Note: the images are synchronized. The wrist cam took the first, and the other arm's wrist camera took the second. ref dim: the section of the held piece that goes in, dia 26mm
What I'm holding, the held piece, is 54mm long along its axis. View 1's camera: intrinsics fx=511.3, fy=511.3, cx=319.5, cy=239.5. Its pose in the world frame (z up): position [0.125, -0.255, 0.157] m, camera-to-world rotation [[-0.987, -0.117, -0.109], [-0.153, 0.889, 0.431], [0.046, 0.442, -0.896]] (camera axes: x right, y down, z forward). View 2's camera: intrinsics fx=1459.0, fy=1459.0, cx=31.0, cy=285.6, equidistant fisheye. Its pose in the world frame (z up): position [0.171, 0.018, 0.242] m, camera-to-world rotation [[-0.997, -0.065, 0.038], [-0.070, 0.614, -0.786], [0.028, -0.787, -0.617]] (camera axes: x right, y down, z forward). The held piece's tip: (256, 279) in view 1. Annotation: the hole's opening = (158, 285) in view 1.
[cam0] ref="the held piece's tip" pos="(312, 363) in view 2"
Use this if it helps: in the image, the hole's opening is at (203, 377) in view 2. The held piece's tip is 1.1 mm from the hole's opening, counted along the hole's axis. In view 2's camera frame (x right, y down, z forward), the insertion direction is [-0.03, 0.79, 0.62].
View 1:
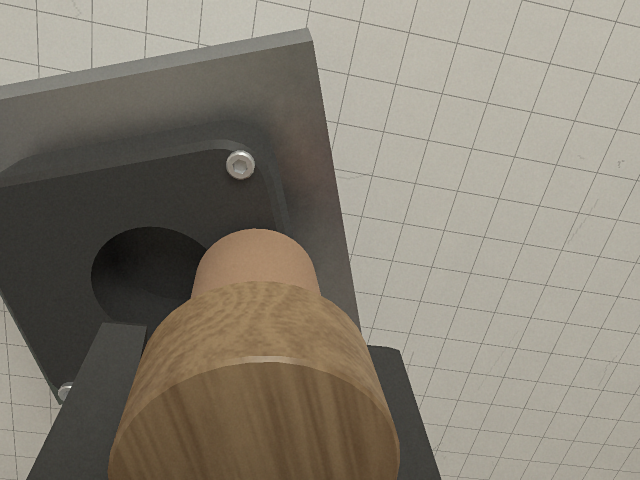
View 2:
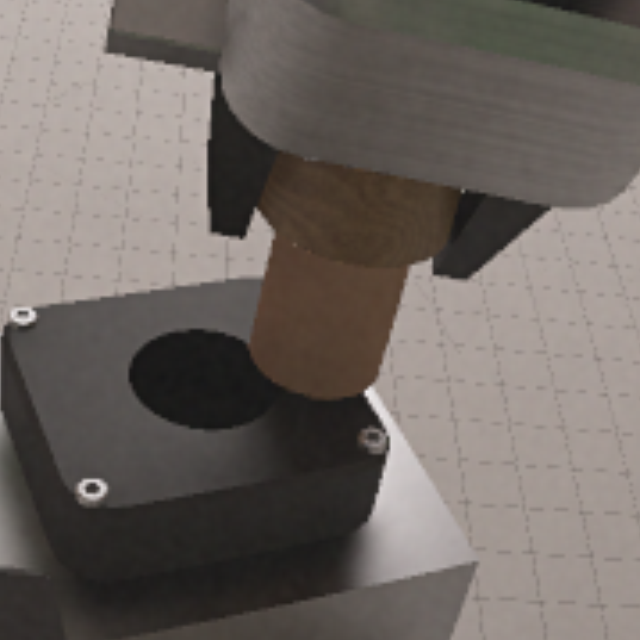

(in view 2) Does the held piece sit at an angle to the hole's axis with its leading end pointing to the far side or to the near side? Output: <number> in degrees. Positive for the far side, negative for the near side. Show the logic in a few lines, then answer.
Leading end at (312, 363)
30 mm back along its center line: (346, 234)
If it were straight, that would be at (336, 239)
The difference has a component of 6.7 px to the far side
At about 3.14 px/mm, that's 6.7 / 3.14 = 2.1 mm
Its back end leans asin(2.1 / 30) = 4° that way, so its leading end points to the near side
Final answer: -4
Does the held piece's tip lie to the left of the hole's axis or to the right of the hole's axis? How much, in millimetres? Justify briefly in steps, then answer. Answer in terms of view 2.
Leading end at (312, 363), hole at (203, 377)
Gap along the axis ≈ 1.1 mm
Pushed straight in, it lands at (311, 367)
Its miss has a component of 104.8 px right
Scale that way ≈ 5.17 px/mm
Offset = 104.8 / 5.17 = 20.3 mm
Final answer: 20.3 mm right
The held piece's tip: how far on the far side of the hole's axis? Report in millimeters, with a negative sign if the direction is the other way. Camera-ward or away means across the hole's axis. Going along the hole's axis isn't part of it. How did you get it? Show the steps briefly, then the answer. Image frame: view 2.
View 2: leading end at (312, 363), hole at (203, 377)
View 1: leading end at (256, 279), hole at (158, 285)
Let g be the gap along the axis, d the offset away from view 2's camera, and s the offset to the right in view 2
s ≈ 20.3 mm
In view 2 it looks 5.6 mm out along the axis: 0.75 g + 0.66 d - 0.03 s = 5.6
In view 1 it looks -9.0 mm out along the axis: 0.56 g - 0.82 d - 0.14 s = -9.0
Solving: g = 1.0 mm, d = 8.2 mm
Final answer: 8.2
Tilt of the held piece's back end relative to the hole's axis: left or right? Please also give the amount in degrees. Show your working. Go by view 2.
Leading end at (312, 363)
30 mm back along its center line: (346, 234)
If it were straight, that would be at (336, 239)
The difference has a component of 9.0 px right
At about 5.45 px/mm, that's 9.0 / 5.45 = 1.7 mm
Its back end leans asin(1.7 / 30) = 3° that way, so its leading end points left
Final answer: 3° right
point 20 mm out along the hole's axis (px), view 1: (133, 341)
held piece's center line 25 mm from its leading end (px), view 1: (257, 345)
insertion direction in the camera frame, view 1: [-0.05, -0.44, 0.90]
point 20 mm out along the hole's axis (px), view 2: (214, 295)
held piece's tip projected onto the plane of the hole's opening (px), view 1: (256, 277)
